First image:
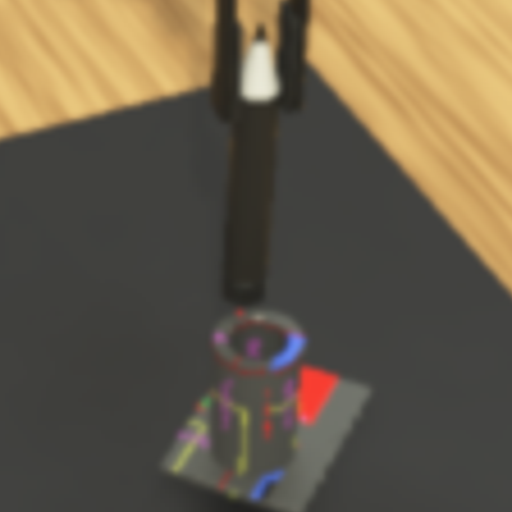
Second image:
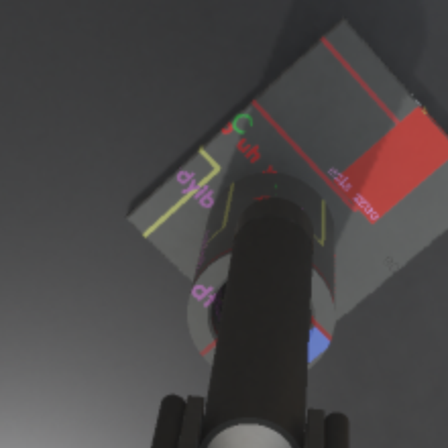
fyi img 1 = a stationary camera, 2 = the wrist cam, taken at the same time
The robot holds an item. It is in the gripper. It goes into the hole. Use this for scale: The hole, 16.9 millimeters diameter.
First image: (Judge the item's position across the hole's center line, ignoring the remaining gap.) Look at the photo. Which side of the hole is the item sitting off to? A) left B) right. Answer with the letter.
A
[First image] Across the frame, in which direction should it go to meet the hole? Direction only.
right
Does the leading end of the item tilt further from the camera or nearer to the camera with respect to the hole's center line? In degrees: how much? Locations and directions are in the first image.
2° further
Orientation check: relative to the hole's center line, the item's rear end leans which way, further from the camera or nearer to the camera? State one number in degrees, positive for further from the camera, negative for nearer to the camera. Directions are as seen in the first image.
-2
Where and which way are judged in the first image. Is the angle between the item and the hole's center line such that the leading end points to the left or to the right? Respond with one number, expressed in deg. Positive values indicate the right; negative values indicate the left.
-1
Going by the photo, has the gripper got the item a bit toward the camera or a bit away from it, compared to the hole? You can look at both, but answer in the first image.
A bit away from the camera, 15 mm.
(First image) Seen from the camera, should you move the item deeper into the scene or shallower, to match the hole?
Shallower
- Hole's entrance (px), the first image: (258, 338)
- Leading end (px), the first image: (243, 293)
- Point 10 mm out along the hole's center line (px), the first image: (260, 311)
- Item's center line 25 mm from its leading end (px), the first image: (248, 226)
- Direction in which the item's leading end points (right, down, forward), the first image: [-0.02, 0.77, 0.63]
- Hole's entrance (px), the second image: (261, 317)
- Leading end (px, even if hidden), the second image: (274, 232)
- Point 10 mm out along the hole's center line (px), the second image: (258, 341)
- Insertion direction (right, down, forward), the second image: [-0.03, -0.46, 0.89]
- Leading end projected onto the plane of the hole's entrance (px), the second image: (275, 226)
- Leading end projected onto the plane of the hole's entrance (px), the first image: (243, 301)
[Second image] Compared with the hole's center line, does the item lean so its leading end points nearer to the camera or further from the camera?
Nearer
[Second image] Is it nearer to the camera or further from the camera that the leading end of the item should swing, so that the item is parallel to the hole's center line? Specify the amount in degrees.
2° further
